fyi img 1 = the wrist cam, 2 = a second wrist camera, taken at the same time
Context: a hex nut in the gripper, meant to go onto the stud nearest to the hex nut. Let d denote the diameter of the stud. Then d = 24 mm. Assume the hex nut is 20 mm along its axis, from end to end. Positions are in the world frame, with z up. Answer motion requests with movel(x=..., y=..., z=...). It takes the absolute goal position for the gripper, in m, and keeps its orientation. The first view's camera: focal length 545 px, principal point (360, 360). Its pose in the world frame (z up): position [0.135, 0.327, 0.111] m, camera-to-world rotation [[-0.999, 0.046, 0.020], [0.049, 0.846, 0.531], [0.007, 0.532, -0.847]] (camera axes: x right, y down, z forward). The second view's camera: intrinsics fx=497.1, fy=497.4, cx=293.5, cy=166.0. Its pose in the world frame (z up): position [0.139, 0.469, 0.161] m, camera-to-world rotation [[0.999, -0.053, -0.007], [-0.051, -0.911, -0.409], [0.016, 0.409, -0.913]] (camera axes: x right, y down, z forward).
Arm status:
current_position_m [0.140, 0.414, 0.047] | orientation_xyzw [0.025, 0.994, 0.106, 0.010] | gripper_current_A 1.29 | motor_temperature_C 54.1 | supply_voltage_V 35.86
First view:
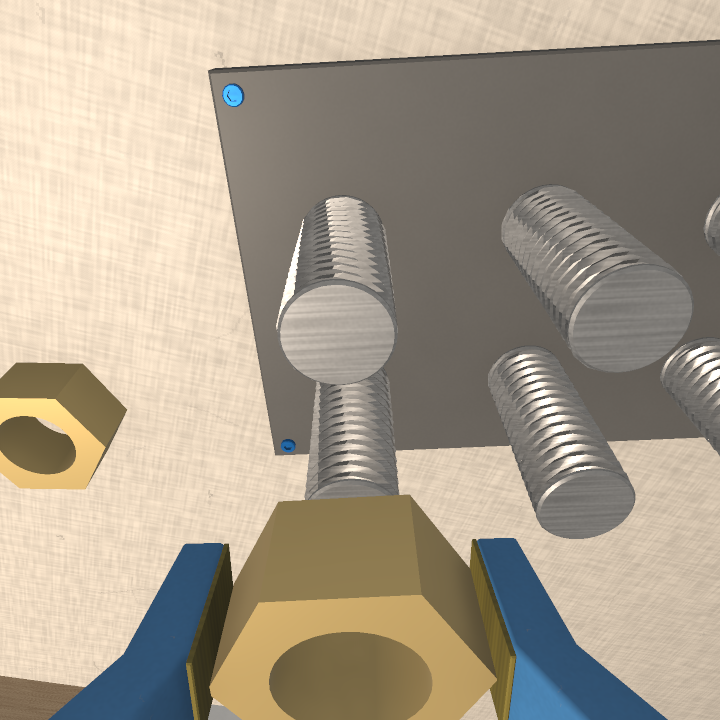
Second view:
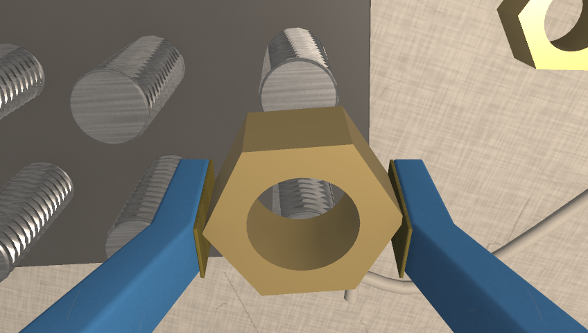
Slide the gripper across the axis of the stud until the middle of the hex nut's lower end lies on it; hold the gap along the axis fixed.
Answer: movel(x=0.141, y=0.427, z=0.047)
